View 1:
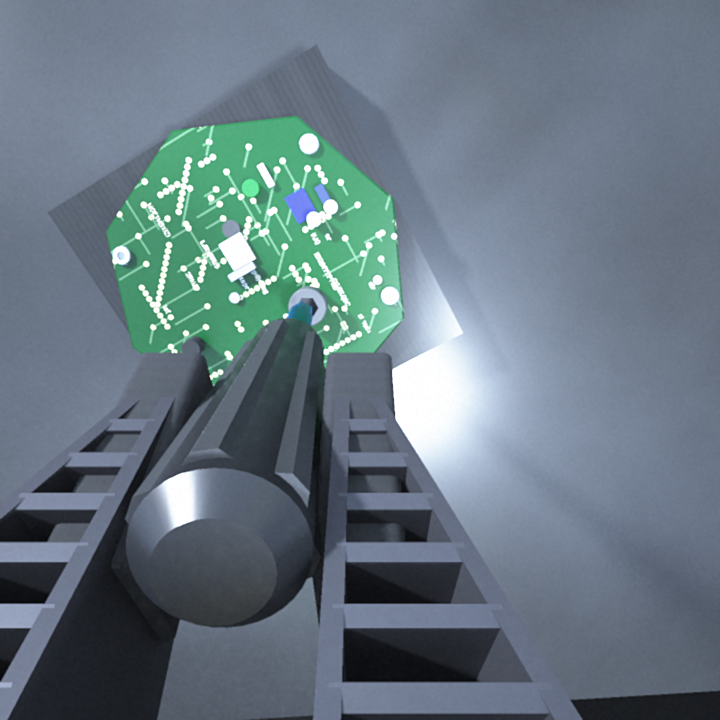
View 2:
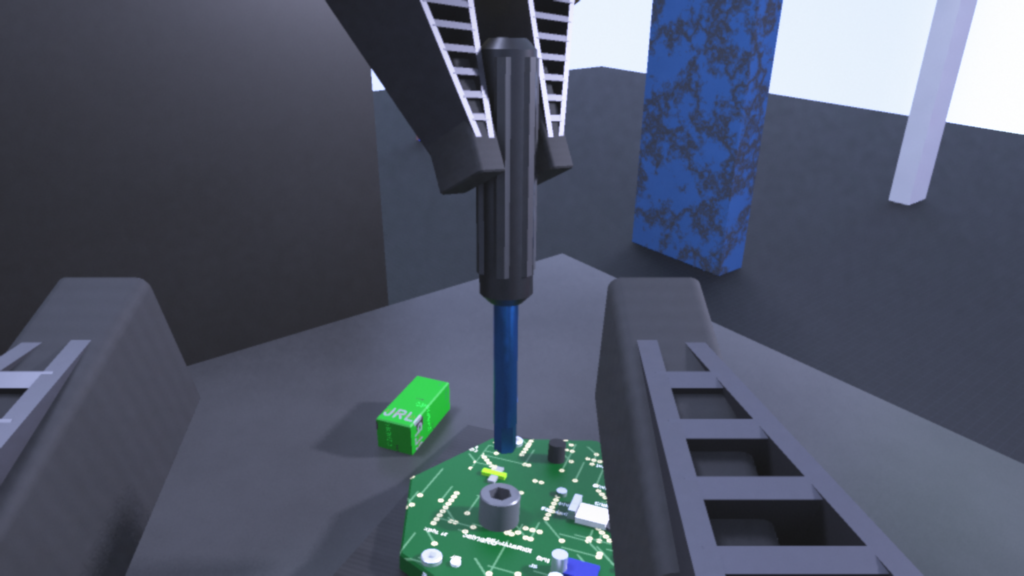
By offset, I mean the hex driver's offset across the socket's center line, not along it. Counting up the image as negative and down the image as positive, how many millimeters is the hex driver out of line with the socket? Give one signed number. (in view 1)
-1.1 mm

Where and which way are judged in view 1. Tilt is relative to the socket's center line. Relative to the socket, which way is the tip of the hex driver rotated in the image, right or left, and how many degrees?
Left, 3 degrees

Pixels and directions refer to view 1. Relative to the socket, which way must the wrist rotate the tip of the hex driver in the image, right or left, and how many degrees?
Right, 3 degrees

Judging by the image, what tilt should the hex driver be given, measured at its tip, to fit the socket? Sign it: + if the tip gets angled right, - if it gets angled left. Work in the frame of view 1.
3°
